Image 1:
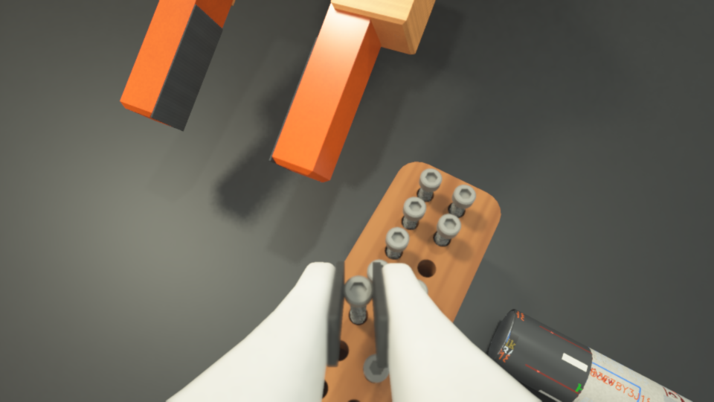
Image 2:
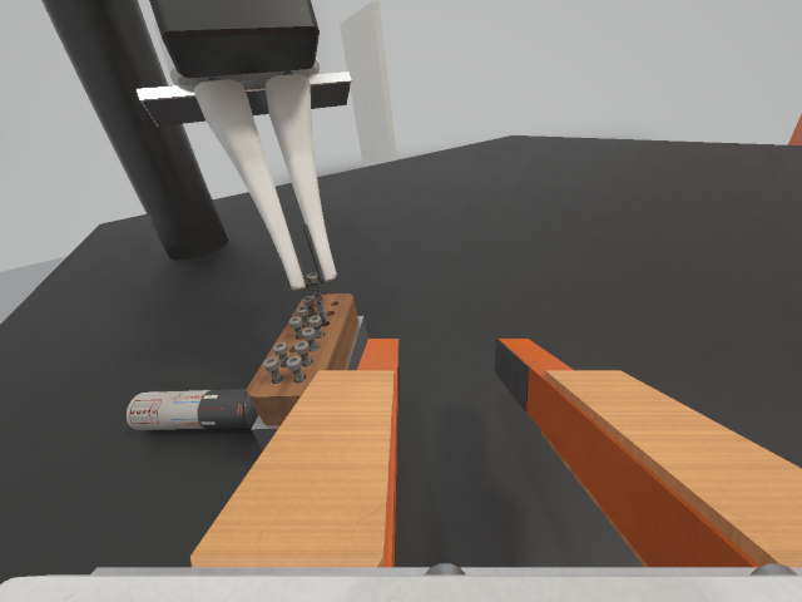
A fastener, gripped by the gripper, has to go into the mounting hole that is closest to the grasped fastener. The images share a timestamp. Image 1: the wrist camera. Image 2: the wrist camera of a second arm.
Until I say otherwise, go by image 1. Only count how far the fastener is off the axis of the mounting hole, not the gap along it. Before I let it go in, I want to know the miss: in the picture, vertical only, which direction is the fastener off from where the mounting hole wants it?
Down

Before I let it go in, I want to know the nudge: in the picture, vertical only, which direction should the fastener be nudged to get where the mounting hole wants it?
Up
